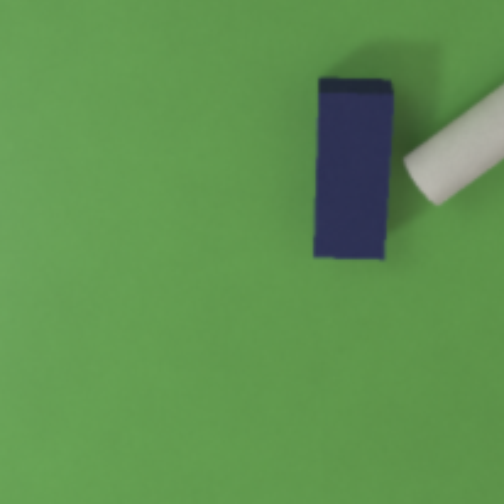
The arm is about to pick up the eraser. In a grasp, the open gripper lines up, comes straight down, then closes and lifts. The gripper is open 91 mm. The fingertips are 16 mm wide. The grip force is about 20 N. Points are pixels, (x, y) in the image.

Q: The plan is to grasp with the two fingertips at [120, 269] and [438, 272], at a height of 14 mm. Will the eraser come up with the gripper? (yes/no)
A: no
